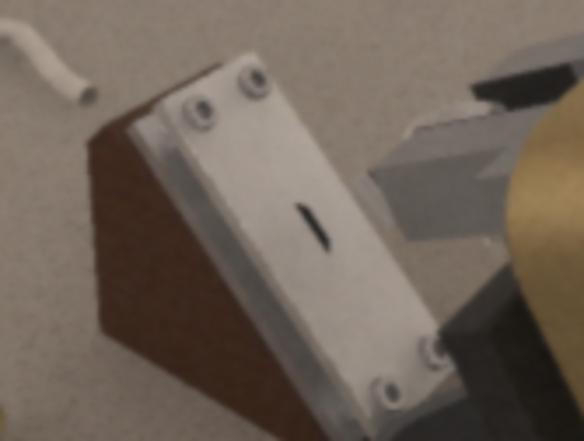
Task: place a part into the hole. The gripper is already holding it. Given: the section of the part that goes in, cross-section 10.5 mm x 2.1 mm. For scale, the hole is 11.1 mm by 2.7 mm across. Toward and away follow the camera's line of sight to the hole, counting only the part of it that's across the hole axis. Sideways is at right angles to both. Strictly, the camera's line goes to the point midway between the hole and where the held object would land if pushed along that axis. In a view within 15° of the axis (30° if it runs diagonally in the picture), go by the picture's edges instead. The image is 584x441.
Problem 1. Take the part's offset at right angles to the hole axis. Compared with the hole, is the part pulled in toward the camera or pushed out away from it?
Pushed out

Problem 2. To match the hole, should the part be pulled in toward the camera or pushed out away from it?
Pulled in
